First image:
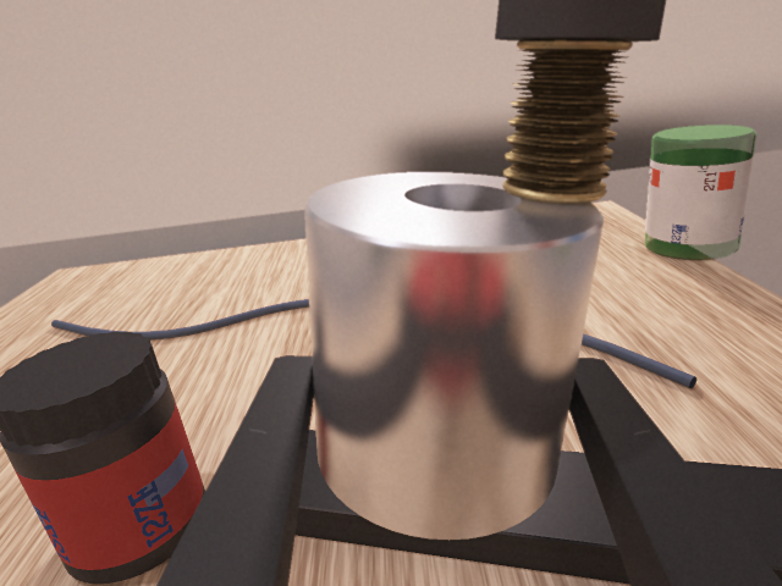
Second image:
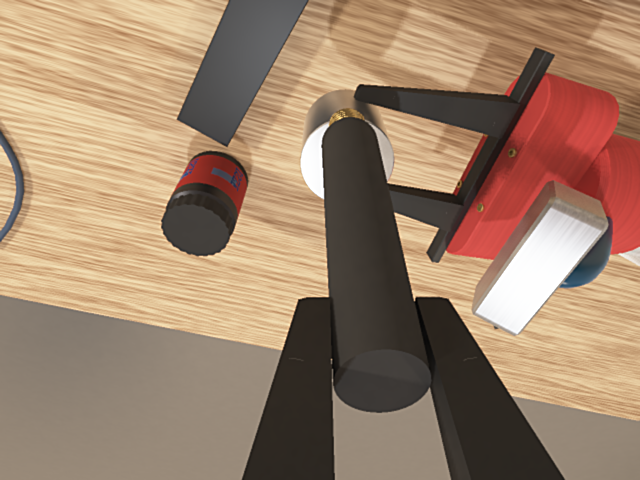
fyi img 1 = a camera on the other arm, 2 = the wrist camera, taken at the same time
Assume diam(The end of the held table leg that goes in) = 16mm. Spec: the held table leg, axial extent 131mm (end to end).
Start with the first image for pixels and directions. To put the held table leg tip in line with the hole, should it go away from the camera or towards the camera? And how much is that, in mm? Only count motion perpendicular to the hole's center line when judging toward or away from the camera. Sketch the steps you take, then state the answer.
The first image: tip at (552, 191), hole at (461, 196)
The second image: tip at (346, 125), hole at (342, 158)
Let g be the gap along the axis, d the offset away from the first image's camera, and s the offset to the right in the first image
s ≈ 13.4 mm
In the first image it looks 1.3 mm out along the axis: 0.97 g + 0.23 d - 0.02 s = 1.3
In the second image it looks 3.1 mm across the axis (right is positive): -0.8 d + 0.6 s = 3.1
Solving: g = 0.2 mm, d = 6.2 mm
Answer: towards, 6.2 mm
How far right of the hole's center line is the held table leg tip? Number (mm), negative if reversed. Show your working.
Tip at (552, 191), hole at (461, 196)
Gap along the axis ≈ 0.2 mm
Pushed straight in, it lands at (552, 192)
Its miss has a component of 89.7 px right
Scale that way ≈ 6.68 px/mm
Offset = 89.7 / 6.68 = 13.4 mm
Answer: 13.4
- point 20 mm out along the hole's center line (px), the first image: (472, 49)
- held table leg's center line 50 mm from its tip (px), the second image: (354, 177)
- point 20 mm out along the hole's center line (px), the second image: (344, 178)
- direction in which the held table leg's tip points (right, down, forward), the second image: [0.01, -0.56, 0.83]
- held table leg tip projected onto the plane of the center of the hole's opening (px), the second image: (346, 125)
